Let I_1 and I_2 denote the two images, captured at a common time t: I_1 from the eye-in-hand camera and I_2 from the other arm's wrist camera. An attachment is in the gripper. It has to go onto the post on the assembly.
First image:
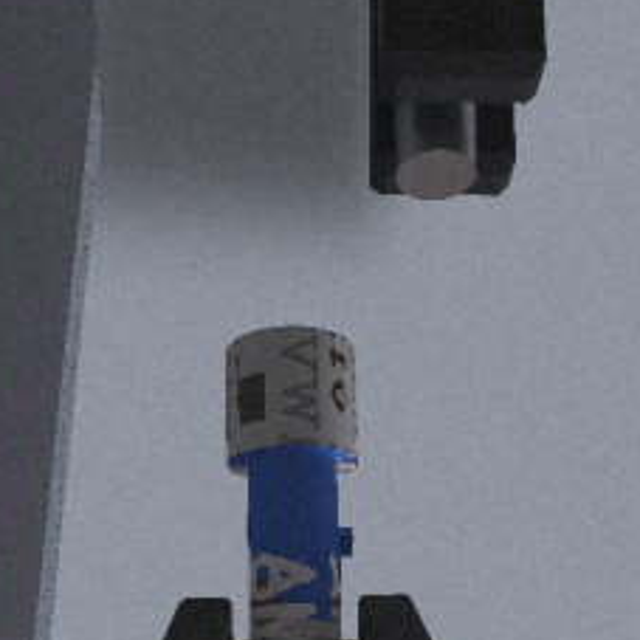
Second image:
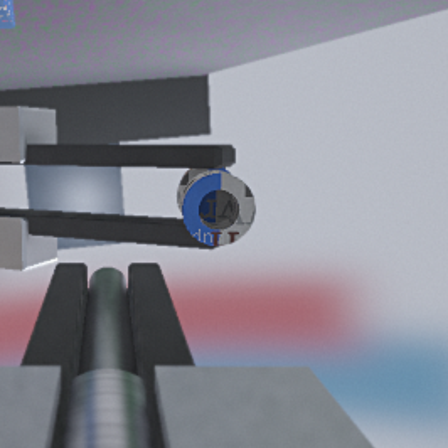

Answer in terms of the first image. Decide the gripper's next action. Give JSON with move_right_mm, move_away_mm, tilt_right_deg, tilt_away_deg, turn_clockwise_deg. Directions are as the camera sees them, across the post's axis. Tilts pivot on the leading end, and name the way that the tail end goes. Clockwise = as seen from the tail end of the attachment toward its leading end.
{"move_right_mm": 16.4, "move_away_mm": -23.6, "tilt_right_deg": -2, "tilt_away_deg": -5, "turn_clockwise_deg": 0}

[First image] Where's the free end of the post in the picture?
(435, 176)

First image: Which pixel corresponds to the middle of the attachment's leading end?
(290, 352)

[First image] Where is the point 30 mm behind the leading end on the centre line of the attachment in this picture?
(294, 589)

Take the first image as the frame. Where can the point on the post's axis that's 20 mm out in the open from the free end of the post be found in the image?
(439, 352)

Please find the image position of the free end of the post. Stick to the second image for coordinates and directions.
(107, 285)

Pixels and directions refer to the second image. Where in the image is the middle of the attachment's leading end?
(218, 210)

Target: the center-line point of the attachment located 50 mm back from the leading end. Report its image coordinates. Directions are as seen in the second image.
(205, 192)

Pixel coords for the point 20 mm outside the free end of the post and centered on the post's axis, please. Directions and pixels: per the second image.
(107, 264)

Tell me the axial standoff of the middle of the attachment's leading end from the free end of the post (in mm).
7.4 mm

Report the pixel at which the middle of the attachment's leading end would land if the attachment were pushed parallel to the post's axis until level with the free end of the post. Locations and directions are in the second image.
(225, 214)

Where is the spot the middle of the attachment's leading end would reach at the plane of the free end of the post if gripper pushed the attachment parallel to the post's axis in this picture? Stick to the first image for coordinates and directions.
(291, 298)

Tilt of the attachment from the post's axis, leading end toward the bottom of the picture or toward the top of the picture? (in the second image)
Up

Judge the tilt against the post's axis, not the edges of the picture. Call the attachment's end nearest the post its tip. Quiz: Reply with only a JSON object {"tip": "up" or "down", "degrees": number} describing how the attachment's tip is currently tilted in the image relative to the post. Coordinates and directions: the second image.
{"tip": "up", "degrees": 2}
